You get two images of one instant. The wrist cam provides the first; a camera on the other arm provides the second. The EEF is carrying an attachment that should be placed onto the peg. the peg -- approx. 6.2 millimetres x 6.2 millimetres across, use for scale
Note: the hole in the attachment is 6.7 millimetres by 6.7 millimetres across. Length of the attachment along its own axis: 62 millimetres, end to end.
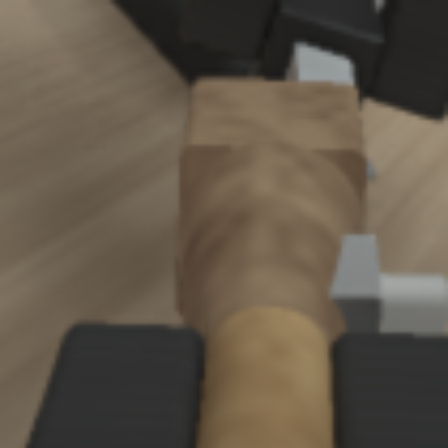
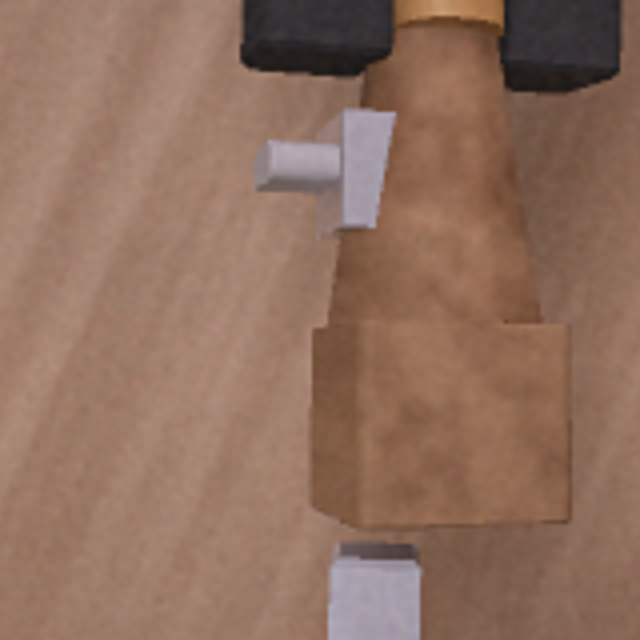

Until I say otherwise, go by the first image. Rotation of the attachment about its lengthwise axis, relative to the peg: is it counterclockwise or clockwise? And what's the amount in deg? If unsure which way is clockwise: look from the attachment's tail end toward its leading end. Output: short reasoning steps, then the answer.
Across its leading end, its midline runs from [190, 155] to [355, 160]
Matched to the peg, that would run from [194, 133] to [351, 181]
So it's rolled about 16° counterclockwise
Answer: Counterclockwise, 16°

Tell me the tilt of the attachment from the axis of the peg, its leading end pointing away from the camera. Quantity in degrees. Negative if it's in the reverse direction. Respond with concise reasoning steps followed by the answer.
Leading end at [273, 157]
30 mm back along its center line: [267, 362]
If it were straight, that would be at [267, 324]
The difference has a component of 38.4 px farther from the camera
At about 14.03 px/mm, that's 38.4 / 14.03 = 2.7 mm
Its tail end leans asin(2.7 / 30) = 5° that way, so its leading end points closer to the camera
Answer: -5
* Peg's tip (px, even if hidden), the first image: [319, 147]
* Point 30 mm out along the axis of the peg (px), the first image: [328, 306]
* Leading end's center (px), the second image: [434, 515]
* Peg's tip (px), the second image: [376, 550]
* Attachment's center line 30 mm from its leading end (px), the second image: [433, 107]
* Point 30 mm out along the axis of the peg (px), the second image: [389, 128]
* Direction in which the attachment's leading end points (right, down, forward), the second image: [0.00, 0.99, -0.13]
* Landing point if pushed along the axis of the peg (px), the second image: [433, 547]
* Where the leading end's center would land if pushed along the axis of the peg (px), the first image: [273, 148]
